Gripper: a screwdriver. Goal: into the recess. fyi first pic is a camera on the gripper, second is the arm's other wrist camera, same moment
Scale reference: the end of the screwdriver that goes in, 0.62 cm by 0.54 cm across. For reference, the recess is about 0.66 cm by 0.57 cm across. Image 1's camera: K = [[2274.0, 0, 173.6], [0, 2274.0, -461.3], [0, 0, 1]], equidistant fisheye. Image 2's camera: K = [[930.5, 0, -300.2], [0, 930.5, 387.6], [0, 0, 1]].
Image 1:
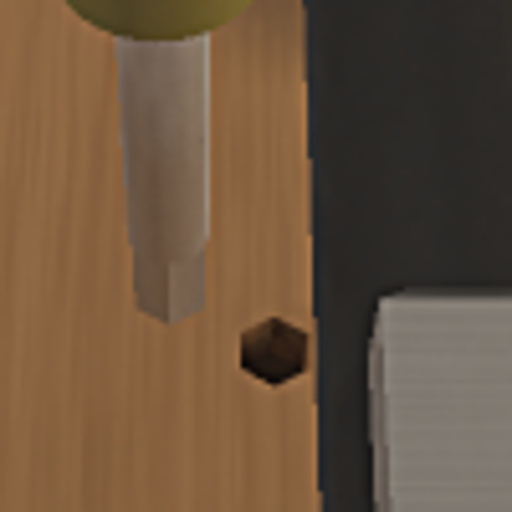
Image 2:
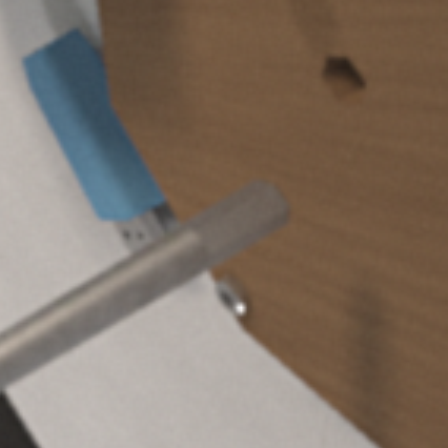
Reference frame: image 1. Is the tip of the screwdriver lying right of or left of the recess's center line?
Left
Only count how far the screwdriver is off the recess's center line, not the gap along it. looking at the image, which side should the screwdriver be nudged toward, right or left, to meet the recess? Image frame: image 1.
right
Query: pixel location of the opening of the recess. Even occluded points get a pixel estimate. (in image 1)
[274, 351]
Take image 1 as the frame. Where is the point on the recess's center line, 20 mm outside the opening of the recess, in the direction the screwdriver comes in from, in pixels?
[294, 242]
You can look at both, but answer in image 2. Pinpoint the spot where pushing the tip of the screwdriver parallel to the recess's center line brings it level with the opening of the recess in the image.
[360, 150]
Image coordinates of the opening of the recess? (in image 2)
[343, 80]
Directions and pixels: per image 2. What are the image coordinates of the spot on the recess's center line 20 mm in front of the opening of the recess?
[176, 177]
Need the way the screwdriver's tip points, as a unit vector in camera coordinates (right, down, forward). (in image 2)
[0.83, -0.52, -0.18]
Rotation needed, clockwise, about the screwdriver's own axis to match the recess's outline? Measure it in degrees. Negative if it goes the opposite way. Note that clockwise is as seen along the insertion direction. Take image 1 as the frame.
0
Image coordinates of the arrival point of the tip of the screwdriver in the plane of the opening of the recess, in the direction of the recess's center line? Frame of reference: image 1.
[166, 347]
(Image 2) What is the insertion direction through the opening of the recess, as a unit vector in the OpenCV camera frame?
[0.86, -0.51, -0.11]
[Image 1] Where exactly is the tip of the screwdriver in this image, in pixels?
[170, 293]
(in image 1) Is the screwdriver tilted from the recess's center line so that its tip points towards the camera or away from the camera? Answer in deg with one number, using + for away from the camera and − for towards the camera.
-3
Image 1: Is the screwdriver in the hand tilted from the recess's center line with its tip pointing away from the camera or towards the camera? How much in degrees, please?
3 degrees towards
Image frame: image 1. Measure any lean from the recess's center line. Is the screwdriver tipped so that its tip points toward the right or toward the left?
Its tip points toward the right.
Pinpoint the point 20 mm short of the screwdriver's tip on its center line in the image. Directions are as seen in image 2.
[115, 293]
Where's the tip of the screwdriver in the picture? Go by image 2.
[275, 199]
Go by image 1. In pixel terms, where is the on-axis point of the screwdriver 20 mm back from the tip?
[166, 158]
